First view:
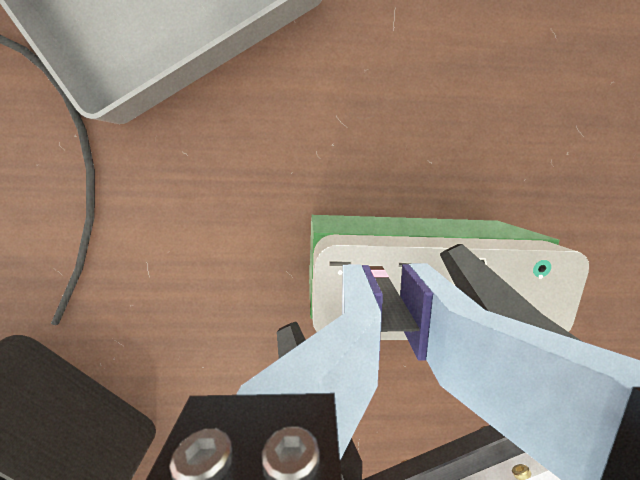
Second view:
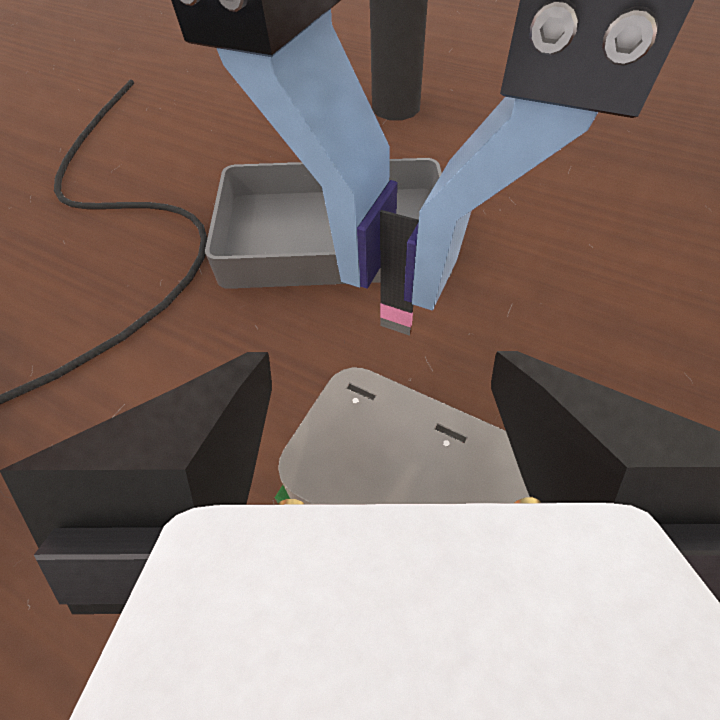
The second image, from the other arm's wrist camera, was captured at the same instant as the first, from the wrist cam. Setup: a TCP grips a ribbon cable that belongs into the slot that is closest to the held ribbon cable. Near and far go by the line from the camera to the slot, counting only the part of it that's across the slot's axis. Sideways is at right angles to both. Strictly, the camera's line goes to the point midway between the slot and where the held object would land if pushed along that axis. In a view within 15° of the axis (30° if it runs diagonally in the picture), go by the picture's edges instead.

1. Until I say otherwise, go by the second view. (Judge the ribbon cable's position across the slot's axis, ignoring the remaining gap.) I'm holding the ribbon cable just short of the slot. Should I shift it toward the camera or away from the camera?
I should shift it toward the camera.

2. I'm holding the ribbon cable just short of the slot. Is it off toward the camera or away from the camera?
It's off away from the camera.

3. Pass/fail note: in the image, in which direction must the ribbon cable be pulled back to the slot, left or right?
Left

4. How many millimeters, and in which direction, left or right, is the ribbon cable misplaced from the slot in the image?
10.2 mm, right

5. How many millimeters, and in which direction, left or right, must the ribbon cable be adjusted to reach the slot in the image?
10.2 mm, left

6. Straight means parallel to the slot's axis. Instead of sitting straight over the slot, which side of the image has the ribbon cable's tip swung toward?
Right
